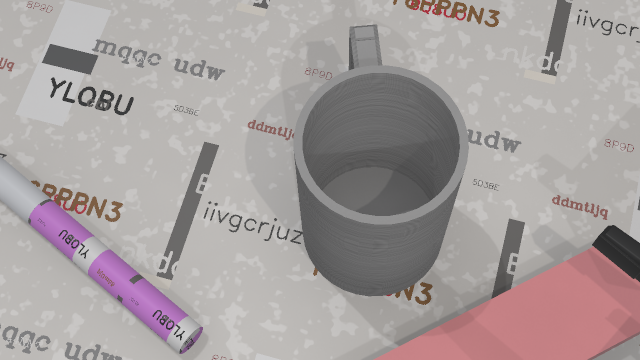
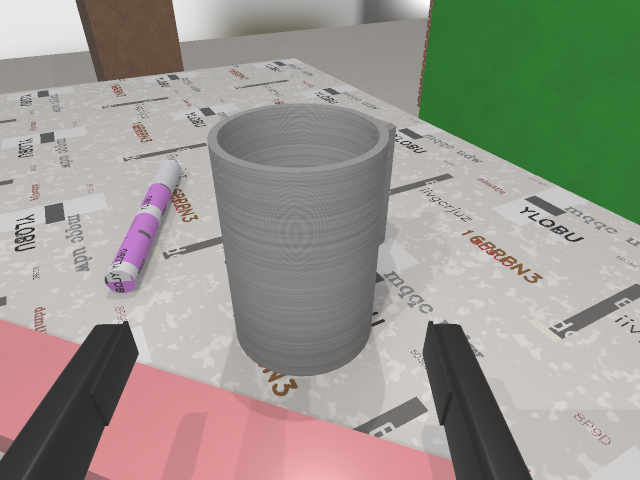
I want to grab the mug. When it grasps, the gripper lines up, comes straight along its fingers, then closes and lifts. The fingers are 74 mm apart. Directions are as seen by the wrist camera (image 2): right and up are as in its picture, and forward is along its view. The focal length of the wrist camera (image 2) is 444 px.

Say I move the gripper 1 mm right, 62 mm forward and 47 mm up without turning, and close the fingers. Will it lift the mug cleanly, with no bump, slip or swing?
Yes.

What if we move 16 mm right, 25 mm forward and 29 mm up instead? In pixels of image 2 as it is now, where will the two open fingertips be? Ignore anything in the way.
(220, 226) and (459, 226)

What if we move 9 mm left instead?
(98, 337) and (390, 337)

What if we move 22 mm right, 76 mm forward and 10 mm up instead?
(261, 274) and (434, 274)
